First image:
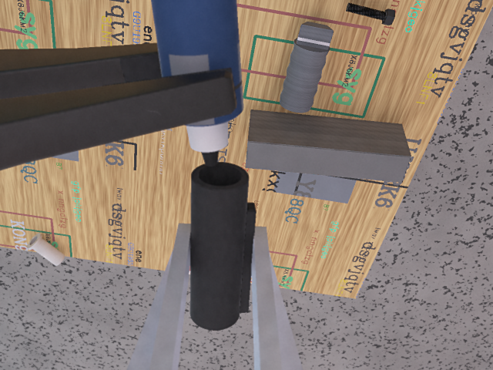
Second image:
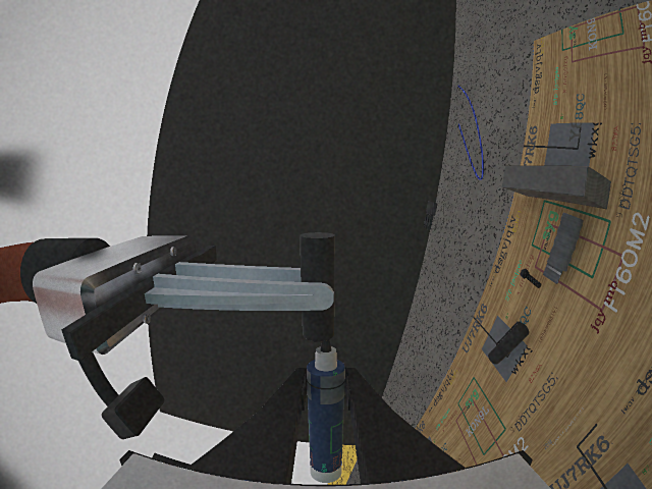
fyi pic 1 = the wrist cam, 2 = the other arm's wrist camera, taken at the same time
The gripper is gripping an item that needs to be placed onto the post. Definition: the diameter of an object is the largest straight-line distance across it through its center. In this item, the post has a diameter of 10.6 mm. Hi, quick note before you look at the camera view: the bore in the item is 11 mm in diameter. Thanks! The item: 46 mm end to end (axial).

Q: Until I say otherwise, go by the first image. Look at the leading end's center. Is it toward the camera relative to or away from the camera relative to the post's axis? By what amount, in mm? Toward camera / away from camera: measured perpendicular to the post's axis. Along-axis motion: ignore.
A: 4 mm toward
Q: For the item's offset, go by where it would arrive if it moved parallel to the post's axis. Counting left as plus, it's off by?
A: -2 mm
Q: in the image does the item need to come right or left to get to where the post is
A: left
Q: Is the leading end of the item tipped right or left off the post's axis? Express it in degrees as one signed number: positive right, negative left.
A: +7
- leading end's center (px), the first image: (220, 174)
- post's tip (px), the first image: (211, 163)
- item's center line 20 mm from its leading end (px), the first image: (217, 239)
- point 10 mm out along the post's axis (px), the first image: (214, 196)
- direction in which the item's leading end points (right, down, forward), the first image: [0.06, -0.86, -0.50]
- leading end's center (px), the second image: (318, 334)
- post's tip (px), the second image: (325, 339)
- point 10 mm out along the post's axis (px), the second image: (325, 318)
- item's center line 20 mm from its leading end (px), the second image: (317, 294)
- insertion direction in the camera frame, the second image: [0.00, 1.00, 0.08]
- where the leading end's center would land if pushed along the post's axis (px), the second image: (318, 337)
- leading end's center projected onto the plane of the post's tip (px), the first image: (219, 169)
